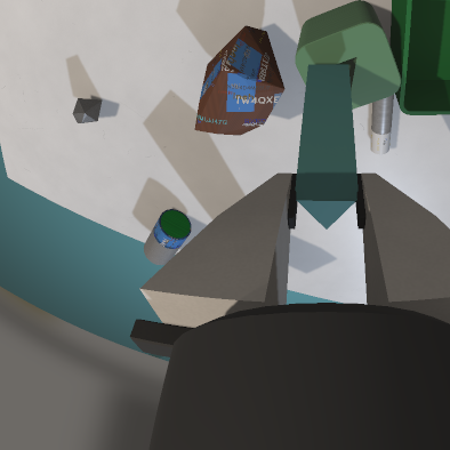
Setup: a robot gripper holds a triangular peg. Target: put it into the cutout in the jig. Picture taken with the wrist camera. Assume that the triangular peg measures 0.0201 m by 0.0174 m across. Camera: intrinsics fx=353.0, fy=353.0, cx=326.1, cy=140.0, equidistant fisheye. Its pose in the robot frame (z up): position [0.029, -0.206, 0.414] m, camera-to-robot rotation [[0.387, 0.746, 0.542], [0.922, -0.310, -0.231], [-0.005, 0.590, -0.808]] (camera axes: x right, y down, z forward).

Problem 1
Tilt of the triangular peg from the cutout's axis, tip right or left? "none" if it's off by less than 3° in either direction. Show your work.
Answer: Tip at (328,74)
50 mm back along its center line: (327,138)
If it were straight, that would be at (328,129)
The difference has a component of 1.4 px left
At about 2.56 px/mm, that's 1.4 / 2.56 = 0.5 mm
Its back end leans asin(0.5 / 50) = 1° that way, so its tip points right
=> none

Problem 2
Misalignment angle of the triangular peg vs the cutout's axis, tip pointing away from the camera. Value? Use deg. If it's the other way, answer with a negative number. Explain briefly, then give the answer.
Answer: If it were straight, the triangular peg would be seen about 25° from end-on
It's seen about 31° from end-on
Its back end leans 31 - 25 = 6° away from the camera, so its tip points towards the camera
=> -6

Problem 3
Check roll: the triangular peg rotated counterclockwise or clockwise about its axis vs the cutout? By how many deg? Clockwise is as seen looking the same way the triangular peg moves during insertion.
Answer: 23° clockwise

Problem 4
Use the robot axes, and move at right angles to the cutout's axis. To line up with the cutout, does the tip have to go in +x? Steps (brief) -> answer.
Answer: Move right ≈ 5.7 mm, along [0.35, 0.94, 0.00]
Move away from the camera ≈ 3.4 mm, along [0.94, -0.35, 0.00]
x: 5.7 × 0.35 + 3.4 × 0.94 = 5.2 mm
=> yes

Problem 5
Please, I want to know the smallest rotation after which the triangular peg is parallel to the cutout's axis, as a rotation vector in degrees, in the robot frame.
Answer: [-2, -5, 0]

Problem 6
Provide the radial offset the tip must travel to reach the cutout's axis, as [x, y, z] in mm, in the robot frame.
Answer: [5.1, 4.1, 0.0]

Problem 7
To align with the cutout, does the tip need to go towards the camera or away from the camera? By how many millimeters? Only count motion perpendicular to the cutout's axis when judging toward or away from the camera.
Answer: 3.4 mm away

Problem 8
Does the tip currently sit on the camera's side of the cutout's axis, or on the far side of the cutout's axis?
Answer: camera's side

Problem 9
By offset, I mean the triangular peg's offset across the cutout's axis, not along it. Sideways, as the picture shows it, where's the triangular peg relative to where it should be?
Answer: Too far left

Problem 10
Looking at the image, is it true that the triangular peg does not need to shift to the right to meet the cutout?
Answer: No

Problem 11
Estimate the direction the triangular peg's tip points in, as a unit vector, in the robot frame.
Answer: [-0.08, 0.04, -1.00]
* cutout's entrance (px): (339,76)
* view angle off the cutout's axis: 26°
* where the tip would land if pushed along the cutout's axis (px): (328,71)
